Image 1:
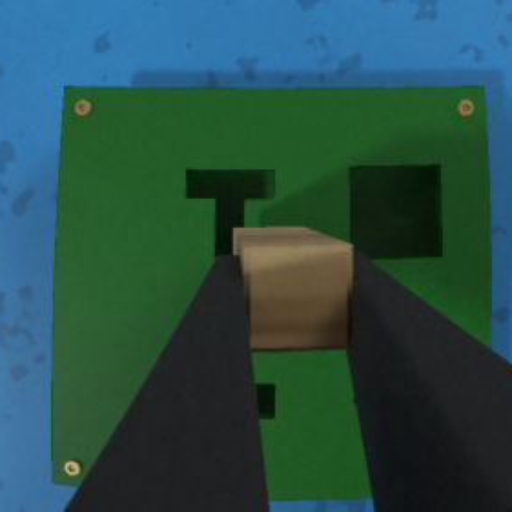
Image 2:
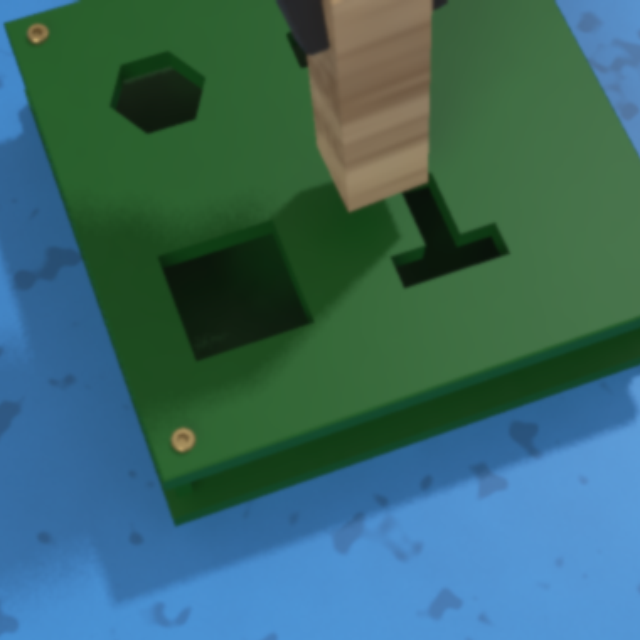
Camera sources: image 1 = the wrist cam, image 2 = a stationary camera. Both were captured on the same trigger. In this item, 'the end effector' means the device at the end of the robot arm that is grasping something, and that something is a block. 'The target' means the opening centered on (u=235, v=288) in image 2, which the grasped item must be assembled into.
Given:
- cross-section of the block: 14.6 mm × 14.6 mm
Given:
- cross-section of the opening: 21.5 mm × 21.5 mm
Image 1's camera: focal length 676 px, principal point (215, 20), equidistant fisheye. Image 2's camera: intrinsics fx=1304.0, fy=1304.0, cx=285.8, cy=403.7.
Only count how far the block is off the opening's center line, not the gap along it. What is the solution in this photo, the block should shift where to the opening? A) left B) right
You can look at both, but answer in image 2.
A
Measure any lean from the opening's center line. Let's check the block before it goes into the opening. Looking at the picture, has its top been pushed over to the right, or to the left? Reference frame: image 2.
Left
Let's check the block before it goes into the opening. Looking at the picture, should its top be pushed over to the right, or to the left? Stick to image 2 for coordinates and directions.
Right
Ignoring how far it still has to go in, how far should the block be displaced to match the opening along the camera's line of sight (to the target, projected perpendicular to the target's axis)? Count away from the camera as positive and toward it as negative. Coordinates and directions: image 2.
-20 mm
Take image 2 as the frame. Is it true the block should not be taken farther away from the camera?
Yes
